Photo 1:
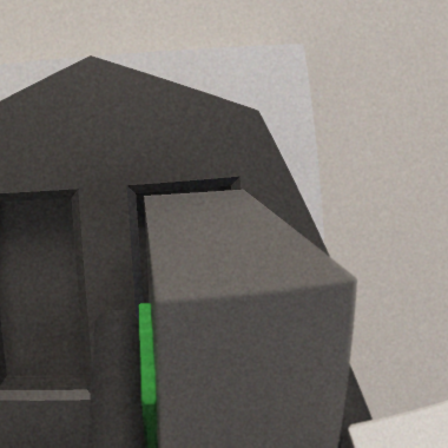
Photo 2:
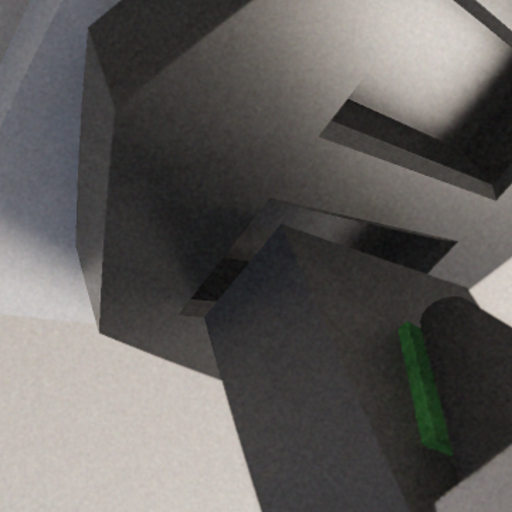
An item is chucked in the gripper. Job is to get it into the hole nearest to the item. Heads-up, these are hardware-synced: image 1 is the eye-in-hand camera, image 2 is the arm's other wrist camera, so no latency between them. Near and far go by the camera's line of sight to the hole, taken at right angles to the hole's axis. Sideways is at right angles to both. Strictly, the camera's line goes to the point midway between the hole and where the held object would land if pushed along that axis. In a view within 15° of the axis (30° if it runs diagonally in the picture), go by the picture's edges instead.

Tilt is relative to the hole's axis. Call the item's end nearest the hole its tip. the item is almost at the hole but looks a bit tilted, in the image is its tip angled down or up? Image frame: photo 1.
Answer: its tip is angled up.
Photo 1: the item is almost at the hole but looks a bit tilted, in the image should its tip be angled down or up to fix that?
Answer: its tip should be angled down.
